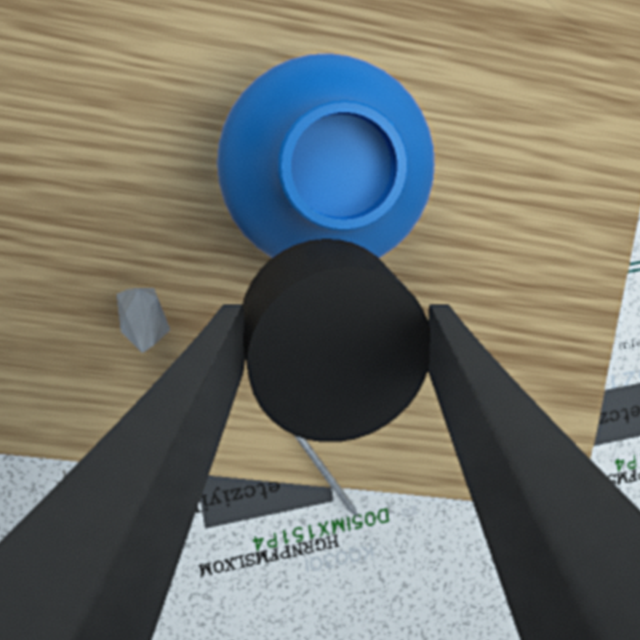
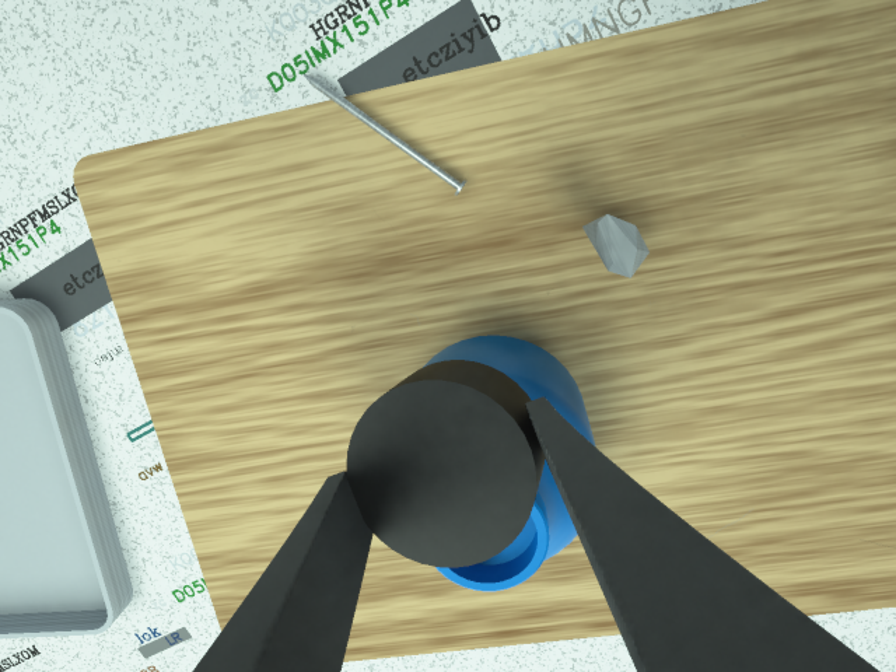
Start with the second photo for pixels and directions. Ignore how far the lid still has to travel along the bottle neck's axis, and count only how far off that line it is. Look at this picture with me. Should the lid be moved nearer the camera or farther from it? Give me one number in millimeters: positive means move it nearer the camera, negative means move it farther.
-37.4 mm
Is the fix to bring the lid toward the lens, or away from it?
Away from the lens, 37.4 mm.
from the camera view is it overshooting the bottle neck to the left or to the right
to the left
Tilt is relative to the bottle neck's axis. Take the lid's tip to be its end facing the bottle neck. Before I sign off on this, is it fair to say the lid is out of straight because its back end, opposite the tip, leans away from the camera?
No
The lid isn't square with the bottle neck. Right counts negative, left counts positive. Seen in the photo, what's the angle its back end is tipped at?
8°
